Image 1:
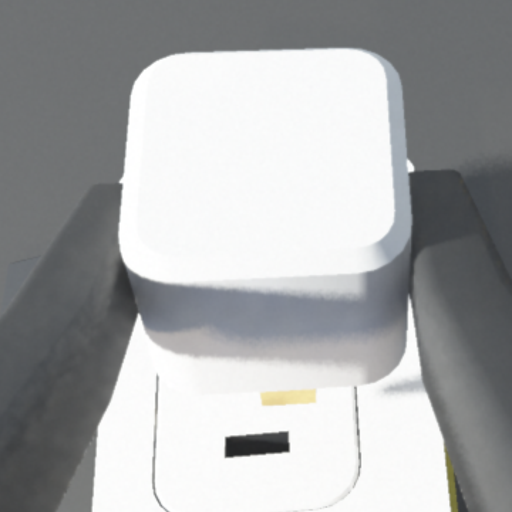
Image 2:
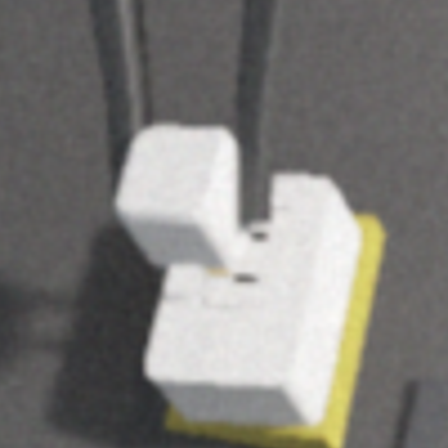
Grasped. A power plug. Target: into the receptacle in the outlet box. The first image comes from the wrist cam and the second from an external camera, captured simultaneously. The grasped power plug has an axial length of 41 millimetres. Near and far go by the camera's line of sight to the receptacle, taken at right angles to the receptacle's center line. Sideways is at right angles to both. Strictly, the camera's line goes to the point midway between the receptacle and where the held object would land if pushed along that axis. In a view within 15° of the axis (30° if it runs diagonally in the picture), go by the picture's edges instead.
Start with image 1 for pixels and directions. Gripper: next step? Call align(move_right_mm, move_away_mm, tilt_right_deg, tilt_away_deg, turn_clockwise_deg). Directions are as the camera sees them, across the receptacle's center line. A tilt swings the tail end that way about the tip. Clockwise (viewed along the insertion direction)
align(-4.6, -1.8, -1, 1, -1)
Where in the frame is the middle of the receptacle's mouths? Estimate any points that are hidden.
[256, 395]
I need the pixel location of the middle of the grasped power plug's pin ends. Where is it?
[289, 351]
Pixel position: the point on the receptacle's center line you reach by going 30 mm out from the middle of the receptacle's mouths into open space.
[231, 261]
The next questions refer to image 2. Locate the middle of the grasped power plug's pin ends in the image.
[226, 254]
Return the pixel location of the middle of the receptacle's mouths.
[250, 257]
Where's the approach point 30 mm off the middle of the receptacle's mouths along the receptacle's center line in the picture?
[213, 200]
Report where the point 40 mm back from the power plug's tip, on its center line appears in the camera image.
[171, 173]
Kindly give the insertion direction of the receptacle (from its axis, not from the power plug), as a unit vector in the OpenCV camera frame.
[0.26, 0.47, 0.84]
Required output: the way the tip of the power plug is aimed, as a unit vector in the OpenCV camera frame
[0.28, 0.49, 0.83]
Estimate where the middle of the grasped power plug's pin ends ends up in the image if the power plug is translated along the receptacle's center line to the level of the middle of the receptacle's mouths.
[233, 264]
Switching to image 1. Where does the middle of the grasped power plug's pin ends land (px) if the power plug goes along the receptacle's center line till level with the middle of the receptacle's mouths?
[292, 375]
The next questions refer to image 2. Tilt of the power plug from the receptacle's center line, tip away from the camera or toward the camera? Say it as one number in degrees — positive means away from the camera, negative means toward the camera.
-1
